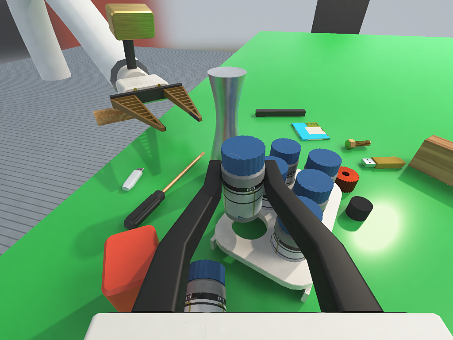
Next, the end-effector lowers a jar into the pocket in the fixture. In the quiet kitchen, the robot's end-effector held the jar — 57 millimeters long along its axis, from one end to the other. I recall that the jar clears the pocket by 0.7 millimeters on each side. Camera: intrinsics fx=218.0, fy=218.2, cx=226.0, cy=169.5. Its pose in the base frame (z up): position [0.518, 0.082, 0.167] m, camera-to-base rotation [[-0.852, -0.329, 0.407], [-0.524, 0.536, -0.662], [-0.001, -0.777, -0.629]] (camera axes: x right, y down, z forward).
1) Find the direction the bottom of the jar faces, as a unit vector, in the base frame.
[-0.03, -0.02, -1.00]
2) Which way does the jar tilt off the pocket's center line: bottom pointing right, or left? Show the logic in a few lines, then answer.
Bottom at (242, 209)
50 mm back along its center line: (243, 156)
If it were straight, that would be at (246, 156)
The difference has a component of 3.1 px left
At about 1.6 px/mm, that's 3.1 / 1.6 = 1.9 mm
Its upper end leans asin(1.9 / 50) = 2° that way, so its bottom points right
So: Right
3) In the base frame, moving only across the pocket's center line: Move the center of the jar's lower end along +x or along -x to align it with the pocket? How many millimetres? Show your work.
Move right ≈ 6.5 mm, along [-0.92, -0.40, 0.00]
Move to the far side ≈ 0.9 mm, along [0.40, -0.92, 0.00]
x: 6.5 × -0.92 + 0.9 × 0.4 = -5.6 mm
So: -x, 5.6 mm
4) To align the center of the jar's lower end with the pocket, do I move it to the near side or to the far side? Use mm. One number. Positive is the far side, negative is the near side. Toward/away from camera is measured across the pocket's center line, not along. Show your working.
Bottom at (242, 209), pocket at (249, 223)
Gap along the axis ≈ 18.0 mm
Pushed straight in, it lands at (241, 223)
Its miss has a component of 0.9 px to the near side
Scale that way ≈ 0.99 px/mm
Offset = 0.9 / 0.99 = 0.9 mm
So: 0.9
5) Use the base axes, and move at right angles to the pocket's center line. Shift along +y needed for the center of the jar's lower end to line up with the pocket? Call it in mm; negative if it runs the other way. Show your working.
Move right ≈ 6.5 mm, along [-0.92, -0.40, 0.00]
Move to the far side ≈ 0.9 mm, along [0.40, -0.92, 0.00]
y: 6.5 × -0.4 + 0.9 × -0.92 = -3.4 mm
So: -3.4
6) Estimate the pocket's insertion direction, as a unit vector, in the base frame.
[0.00, 0.00, -1.00]
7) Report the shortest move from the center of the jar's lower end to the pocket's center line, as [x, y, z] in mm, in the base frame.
[-5.6, -3.4, 0.0]
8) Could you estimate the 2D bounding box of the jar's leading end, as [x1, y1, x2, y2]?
[226, 197, 258, 222]
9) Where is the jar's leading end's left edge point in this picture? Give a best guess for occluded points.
(226, 207)
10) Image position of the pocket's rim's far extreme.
(250, 209)
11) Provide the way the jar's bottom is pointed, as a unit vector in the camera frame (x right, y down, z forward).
[0.04, 0.78, 0.63]
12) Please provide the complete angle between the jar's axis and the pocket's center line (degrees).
2 degrees
